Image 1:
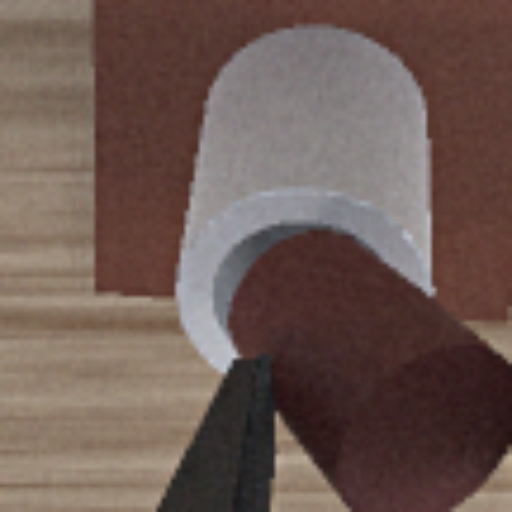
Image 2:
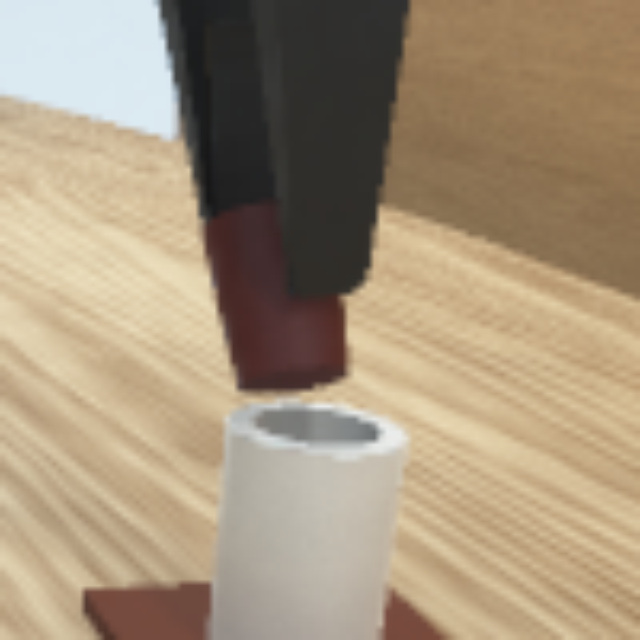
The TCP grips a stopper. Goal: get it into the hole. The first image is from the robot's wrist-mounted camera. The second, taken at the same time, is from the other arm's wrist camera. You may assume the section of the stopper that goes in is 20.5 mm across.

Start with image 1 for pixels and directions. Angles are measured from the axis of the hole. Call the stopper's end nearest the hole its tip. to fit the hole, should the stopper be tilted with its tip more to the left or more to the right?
right
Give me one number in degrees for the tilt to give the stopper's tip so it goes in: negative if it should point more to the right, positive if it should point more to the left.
-30°
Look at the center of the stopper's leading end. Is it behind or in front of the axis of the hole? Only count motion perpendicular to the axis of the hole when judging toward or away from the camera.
in front
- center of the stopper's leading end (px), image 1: (301, 302)
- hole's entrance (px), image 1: (304, 300)
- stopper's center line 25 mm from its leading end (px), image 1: (419, 425)
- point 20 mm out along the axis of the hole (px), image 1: (296, 408)
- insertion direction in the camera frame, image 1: [0.00, -0.58, 0.81]
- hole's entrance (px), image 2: (317, 425)
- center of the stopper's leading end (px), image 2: (293, 381)
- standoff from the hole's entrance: 7.8 mm
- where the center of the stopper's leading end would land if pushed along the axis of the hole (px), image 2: (289, 426)
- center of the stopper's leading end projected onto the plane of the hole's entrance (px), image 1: (304, 263)
